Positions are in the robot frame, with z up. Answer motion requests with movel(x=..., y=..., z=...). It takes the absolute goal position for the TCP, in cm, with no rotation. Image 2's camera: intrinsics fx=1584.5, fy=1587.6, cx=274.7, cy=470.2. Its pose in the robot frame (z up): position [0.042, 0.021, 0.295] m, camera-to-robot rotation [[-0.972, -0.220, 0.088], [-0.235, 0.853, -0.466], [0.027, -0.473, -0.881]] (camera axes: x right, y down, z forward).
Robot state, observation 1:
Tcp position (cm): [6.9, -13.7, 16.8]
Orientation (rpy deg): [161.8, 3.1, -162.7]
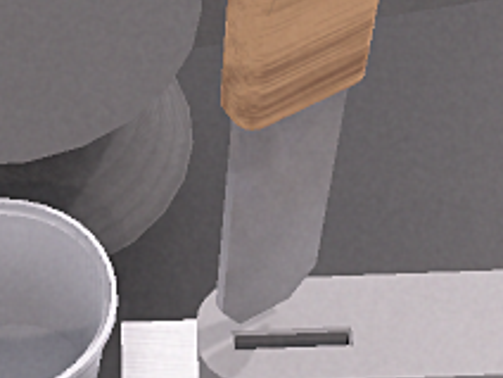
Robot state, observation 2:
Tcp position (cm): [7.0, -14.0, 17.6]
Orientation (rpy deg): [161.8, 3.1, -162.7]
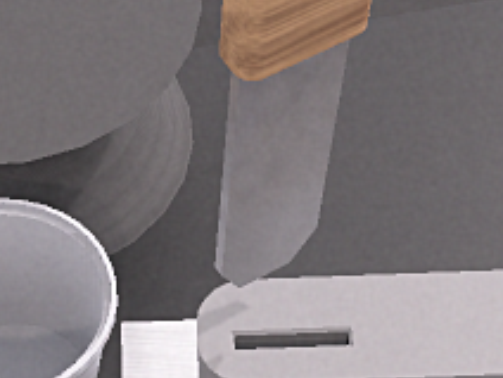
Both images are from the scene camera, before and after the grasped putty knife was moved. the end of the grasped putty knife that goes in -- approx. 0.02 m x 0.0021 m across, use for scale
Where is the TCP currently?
[7.0, -14.0, 17.6]
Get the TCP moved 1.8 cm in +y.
movel(x=7.0, y=-12.2, z=17.6)
